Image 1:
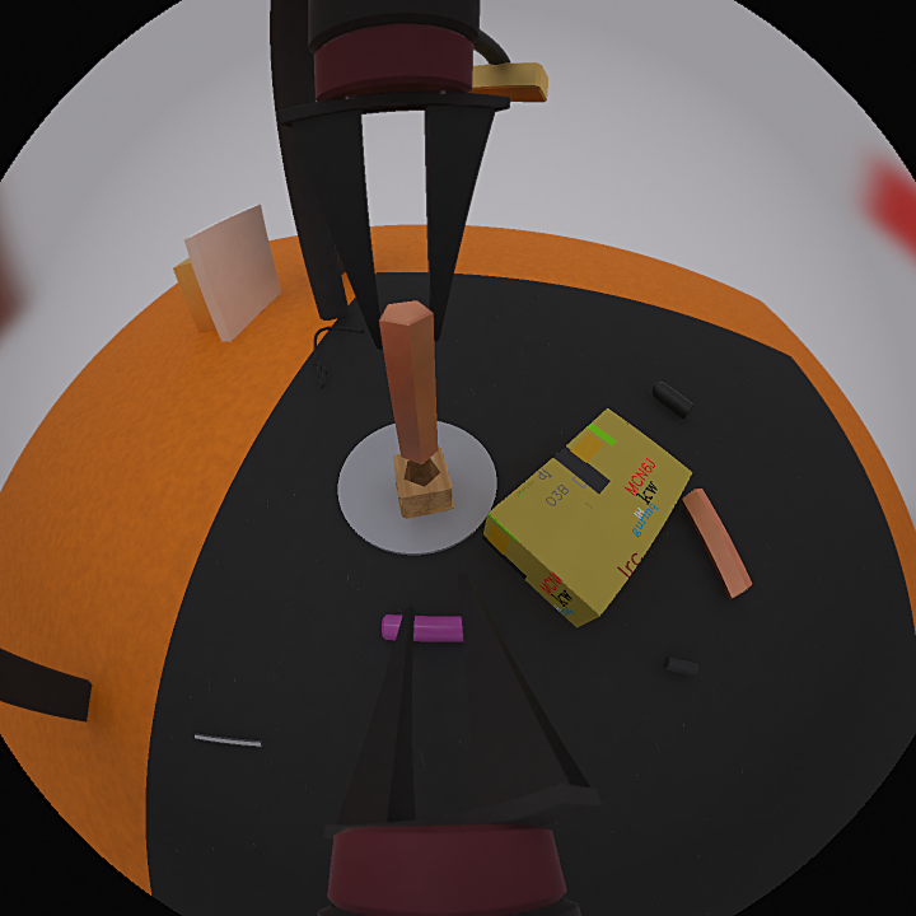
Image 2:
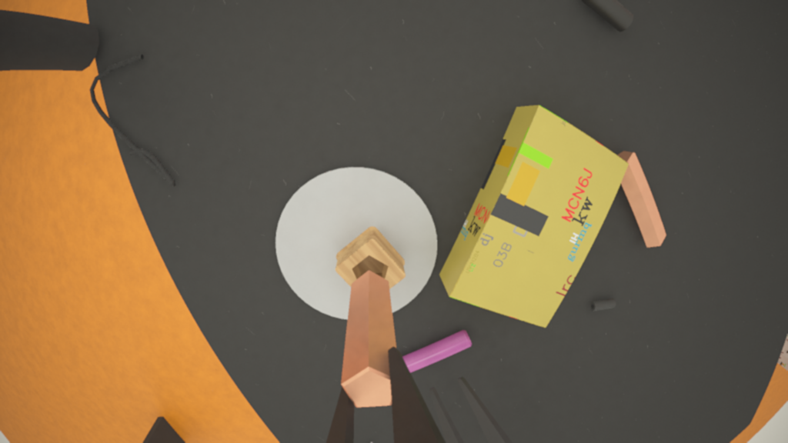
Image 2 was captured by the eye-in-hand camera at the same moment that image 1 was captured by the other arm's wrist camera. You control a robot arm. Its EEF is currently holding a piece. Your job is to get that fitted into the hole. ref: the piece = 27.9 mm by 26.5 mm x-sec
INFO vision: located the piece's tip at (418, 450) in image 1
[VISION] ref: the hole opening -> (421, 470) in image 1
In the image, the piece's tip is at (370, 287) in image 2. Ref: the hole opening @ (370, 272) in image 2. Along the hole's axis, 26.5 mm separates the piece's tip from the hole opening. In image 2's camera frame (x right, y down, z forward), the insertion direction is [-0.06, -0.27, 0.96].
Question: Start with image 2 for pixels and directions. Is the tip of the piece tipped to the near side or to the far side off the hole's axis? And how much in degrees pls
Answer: 0.0°

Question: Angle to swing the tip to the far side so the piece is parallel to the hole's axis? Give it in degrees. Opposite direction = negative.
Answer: 0.0

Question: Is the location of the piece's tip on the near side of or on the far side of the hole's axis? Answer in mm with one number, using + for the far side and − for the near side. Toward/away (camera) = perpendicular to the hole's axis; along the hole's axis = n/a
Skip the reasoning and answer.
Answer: 0.0
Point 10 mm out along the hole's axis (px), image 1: (420, 463)
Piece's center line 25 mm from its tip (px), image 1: (416, 427)
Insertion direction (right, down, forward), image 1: [-0.02, 0.61, 0.79]
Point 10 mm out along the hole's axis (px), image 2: (370, 277)
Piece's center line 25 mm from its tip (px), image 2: (370, 302)
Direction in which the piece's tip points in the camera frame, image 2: [-0.06, -0.27, 0.96]
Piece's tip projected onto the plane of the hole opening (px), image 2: (370, 272)
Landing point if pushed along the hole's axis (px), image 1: (421, 470)
